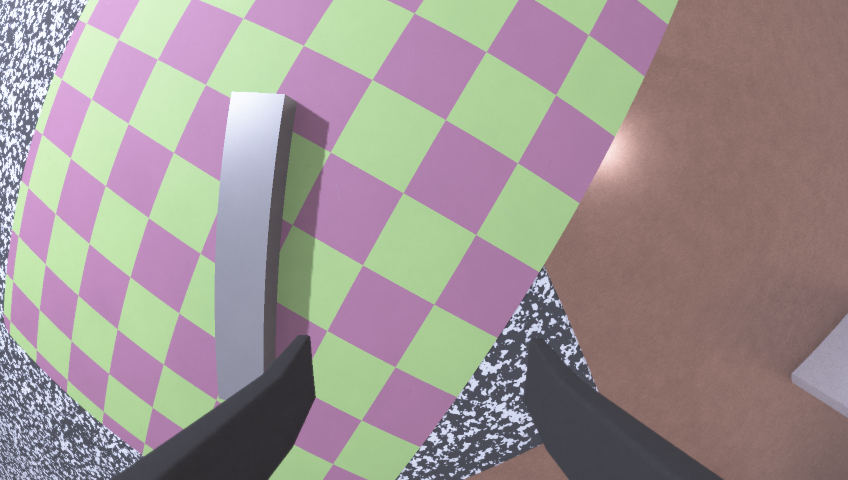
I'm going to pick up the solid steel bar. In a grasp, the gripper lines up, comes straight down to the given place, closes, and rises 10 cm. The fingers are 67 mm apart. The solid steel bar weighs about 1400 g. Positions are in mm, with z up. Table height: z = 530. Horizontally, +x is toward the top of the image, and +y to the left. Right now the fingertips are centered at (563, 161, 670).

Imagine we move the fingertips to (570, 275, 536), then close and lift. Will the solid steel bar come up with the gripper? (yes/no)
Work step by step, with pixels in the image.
Open fingertips: (206, 257) and (295, 260)
Their height above the table: 6 mm
Way in: clear.
The fingers overlap it by 19 mm from their tips.
Width at the pads: 38 mm
Once gripped, the pads press on it about 5° from head-on.
Weight: about 1400 g
Center of mass: (247, 258), 2 mm horizontally from the middle of where it's gripped
The pads can hold that.
Answer: yes

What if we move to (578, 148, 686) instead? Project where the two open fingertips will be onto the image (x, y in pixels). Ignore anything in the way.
(341, 347) and (589, 345)

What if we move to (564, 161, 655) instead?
(323, 344) and (516, 347)

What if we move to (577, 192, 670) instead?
(221, 320) and (431, 330)

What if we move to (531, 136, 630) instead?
(400, 393) and (552, 389)
